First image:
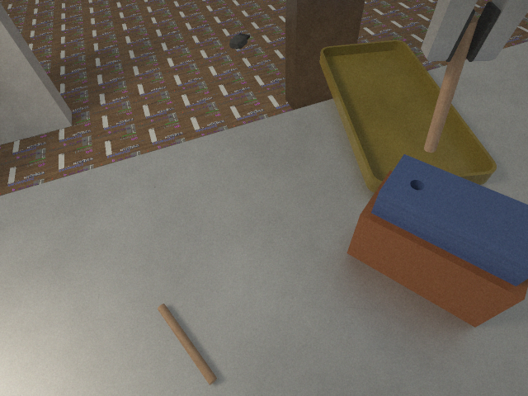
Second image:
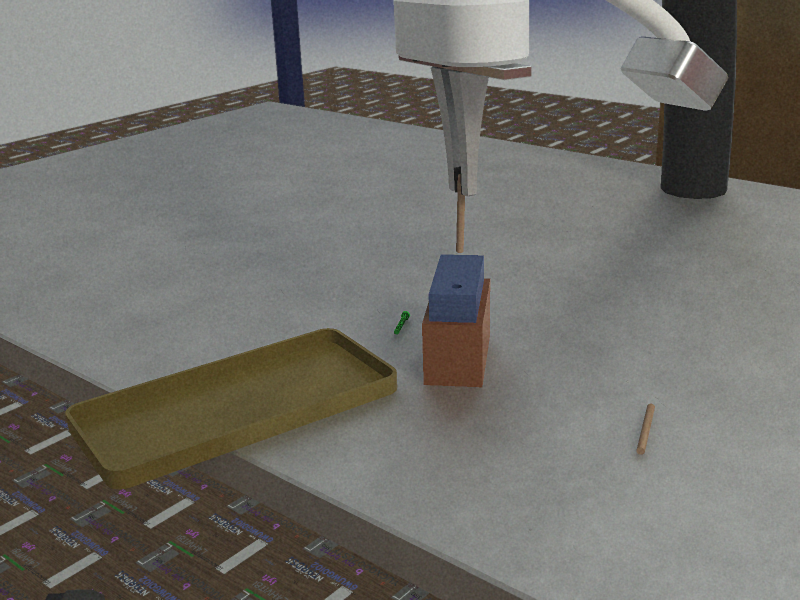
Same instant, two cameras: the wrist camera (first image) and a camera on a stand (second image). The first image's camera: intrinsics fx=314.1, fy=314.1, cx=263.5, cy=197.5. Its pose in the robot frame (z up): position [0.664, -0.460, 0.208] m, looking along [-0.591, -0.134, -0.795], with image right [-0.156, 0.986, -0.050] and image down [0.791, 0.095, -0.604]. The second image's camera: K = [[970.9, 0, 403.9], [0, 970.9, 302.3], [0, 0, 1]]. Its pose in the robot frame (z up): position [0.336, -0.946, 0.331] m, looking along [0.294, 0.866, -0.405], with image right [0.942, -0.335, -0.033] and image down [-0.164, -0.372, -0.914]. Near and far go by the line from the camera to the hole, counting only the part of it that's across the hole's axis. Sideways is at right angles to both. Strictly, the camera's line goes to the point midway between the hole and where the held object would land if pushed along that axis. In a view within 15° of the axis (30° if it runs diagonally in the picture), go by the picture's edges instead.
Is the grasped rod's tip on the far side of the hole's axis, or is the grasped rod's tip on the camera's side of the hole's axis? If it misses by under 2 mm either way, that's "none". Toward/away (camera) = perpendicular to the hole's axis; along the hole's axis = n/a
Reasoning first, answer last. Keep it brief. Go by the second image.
The second image: tip at x=459, y=251, hole at x=456, y=286
The first image: tip at x=430, y=148, hole at x=417, y=184
Let g be the gap along the axis, d the offset away from the second image's camera, and s the offset to the right in the second image
s ≈ 2.3 mm
In the second image it looks 22.4 mm out along the axis: 0.92 g + 0.39 d = 22.4
In the first image it looks -2.3 mm across the axis (right is positive): 1.0 d + 0.07 s = -2.3
Solving: g = 25.4 mm, d = -2.5 mm
Final answer: Camera's side
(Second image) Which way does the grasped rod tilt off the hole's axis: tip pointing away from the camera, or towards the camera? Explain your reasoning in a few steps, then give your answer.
Tip at x=459, y=251
30 mm back along its center line: x=460, y=208
If it were straight, that would be at x=459, y=206
The difference has a component of 2.0 px towards the camera
At about 0.51 px/mm, that's 2.0 / 0.51 = 3.9 mm
Its top leans asin(3.9 / 30) = 7° that way, so its tip points away from the camera
Final answer: Away
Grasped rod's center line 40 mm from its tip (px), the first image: x=457, y=59
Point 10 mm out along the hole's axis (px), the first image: x=424, y=171
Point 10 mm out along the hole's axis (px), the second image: x=456, y=272
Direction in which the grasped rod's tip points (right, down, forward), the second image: [0.01, 0.85, 0.52]
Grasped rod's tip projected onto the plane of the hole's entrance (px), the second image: x=460, y=287
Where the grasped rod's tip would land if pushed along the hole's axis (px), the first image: x=411, y=186
